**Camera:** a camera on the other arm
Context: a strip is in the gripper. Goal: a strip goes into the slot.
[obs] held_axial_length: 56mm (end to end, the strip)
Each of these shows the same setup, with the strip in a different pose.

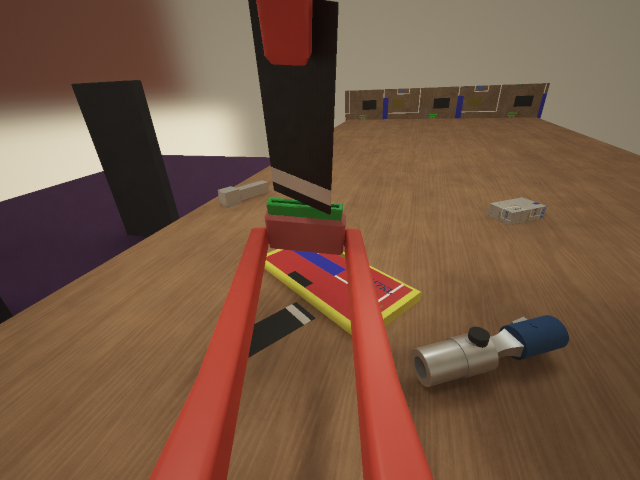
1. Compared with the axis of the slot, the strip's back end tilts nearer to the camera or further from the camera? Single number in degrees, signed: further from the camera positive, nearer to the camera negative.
0

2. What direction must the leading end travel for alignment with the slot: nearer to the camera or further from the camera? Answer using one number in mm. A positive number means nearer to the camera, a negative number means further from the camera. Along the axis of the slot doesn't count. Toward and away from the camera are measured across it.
-2.5

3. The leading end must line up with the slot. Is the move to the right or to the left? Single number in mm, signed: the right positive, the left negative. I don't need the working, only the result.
1.3

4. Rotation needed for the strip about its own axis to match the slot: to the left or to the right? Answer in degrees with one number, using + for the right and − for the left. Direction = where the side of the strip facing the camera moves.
26

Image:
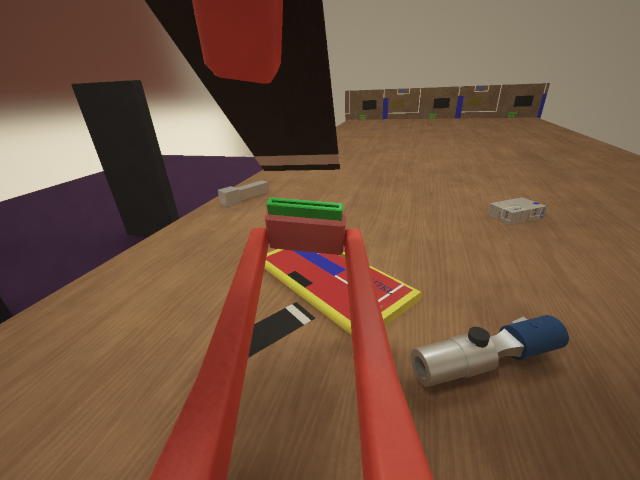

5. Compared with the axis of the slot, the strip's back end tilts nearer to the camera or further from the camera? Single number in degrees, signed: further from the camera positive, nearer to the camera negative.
-31

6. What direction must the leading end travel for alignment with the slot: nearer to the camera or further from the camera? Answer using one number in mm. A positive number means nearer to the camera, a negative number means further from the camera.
-3.8

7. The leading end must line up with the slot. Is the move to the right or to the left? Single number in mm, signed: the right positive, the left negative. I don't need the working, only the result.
0.5

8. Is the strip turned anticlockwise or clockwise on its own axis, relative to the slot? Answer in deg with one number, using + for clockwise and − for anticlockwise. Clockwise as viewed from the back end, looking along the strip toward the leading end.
-4

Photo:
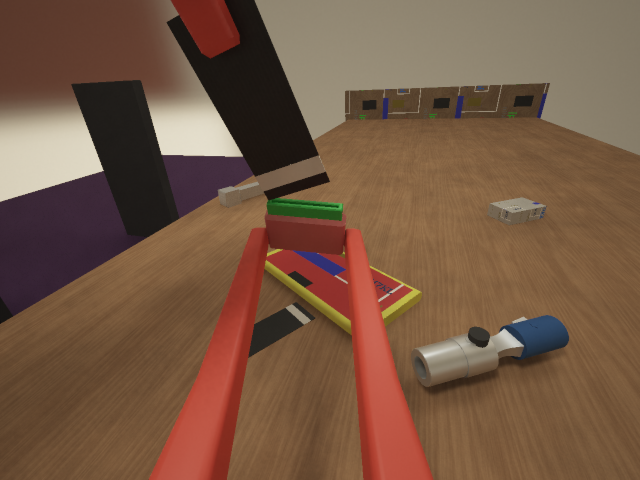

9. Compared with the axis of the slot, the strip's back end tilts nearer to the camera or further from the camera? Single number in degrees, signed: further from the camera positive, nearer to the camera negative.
12

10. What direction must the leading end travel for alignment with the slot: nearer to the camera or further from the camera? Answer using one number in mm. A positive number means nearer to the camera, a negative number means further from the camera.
1.1

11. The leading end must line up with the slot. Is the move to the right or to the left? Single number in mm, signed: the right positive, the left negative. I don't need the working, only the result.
2.1

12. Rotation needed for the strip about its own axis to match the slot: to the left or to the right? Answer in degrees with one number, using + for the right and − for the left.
-3

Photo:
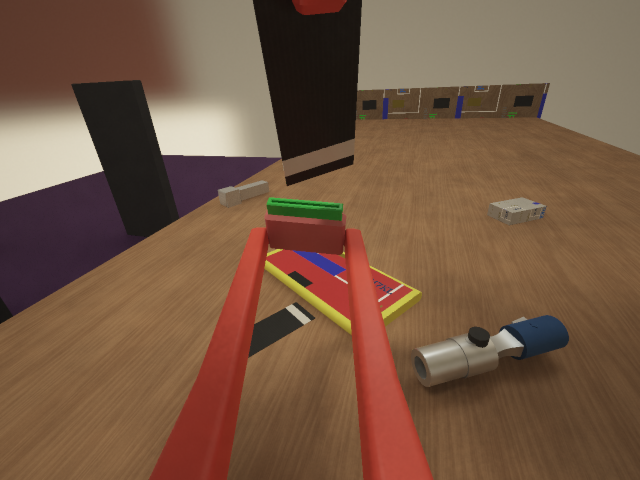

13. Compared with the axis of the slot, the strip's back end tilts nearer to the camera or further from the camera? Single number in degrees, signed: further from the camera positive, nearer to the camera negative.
-6

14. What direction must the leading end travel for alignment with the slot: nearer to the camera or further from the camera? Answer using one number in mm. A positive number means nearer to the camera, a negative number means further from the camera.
-0.6

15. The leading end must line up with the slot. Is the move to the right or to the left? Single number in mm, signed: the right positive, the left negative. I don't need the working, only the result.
-5.6

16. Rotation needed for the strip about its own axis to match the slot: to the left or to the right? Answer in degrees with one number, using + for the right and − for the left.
-30

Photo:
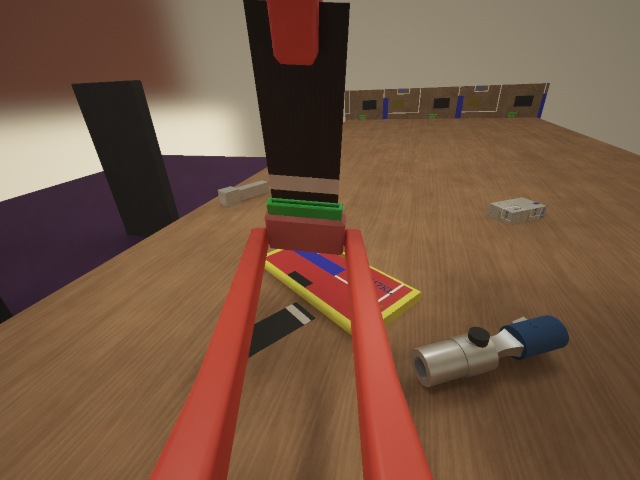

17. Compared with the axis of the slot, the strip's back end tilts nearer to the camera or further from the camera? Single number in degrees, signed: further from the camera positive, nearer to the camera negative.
0

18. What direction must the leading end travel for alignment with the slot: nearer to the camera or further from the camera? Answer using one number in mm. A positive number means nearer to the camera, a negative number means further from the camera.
0.0

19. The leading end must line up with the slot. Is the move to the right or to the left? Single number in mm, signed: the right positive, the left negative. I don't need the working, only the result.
0.0

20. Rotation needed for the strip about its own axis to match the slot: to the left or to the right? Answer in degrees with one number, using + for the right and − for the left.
0

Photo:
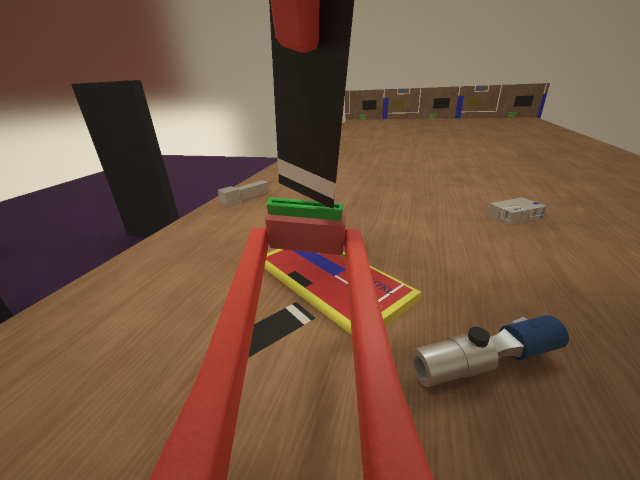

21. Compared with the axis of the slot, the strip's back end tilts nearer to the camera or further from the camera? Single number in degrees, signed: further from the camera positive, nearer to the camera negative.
3

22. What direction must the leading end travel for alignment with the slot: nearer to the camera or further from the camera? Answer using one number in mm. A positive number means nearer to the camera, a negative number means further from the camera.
-0.1

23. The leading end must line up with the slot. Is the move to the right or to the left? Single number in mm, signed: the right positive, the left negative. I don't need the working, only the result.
-0.2

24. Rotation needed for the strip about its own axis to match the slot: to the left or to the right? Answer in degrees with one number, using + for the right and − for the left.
29

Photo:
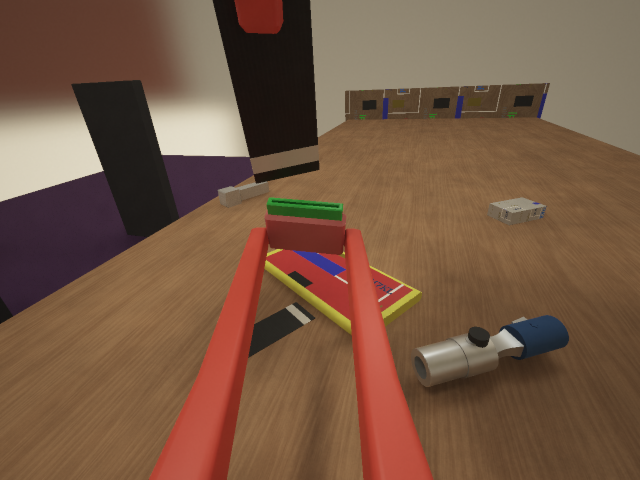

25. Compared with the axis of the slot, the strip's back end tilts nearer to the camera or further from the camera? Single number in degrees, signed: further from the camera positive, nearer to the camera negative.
2

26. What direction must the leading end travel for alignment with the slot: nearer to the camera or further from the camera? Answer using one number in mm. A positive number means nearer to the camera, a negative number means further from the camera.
8.5

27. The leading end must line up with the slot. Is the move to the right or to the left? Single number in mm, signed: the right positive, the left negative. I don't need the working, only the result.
5.3

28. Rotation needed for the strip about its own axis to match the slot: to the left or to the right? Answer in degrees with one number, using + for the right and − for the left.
-25

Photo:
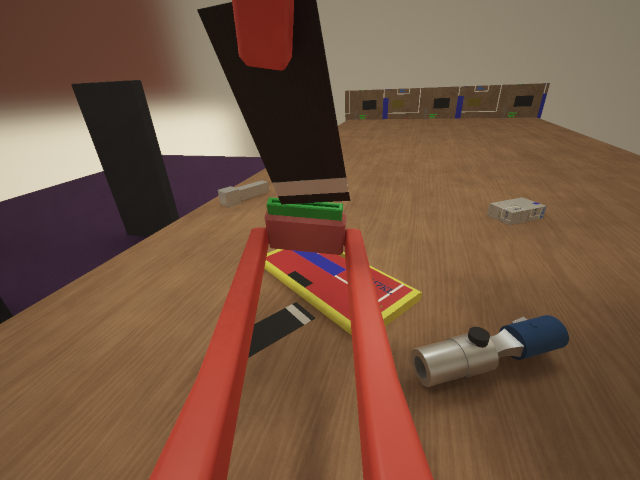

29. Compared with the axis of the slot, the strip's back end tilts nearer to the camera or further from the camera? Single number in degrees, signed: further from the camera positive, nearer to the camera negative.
-5

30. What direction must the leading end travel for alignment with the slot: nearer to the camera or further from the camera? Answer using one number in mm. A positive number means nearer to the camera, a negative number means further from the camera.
-5.6

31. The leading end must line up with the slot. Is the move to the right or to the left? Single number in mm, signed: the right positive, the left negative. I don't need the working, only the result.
-3.5

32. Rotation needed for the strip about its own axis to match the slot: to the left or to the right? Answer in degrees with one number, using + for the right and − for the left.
0
